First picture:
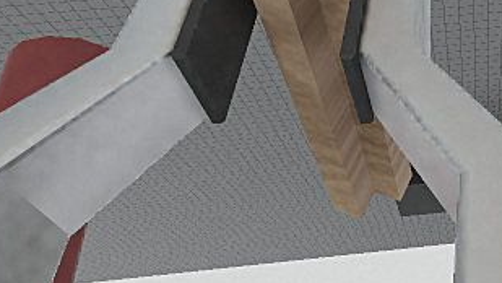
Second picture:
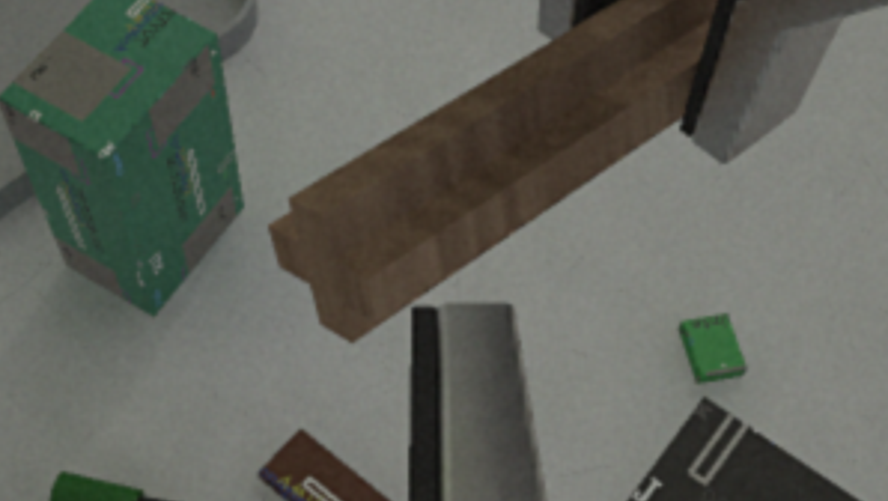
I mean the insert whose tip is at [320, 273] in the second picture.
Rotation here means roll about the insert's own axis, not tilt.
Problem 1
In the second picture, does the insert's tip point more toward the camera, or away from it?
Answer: Toward
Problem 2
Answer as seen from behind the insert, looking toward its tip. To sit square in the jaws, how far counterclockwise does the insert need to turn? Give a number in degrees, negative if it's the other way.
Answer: +19
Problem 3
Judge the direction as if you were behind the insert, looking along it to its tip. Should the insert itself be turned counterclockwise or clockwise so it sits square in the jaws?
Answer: Counterclockwise
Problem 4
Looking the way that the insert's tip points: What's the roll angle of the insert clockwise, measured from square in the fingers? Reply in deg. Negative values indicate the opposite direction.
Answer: +19
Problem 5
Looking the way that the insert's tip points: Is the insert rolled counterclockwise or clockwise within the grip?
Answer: Clockwise
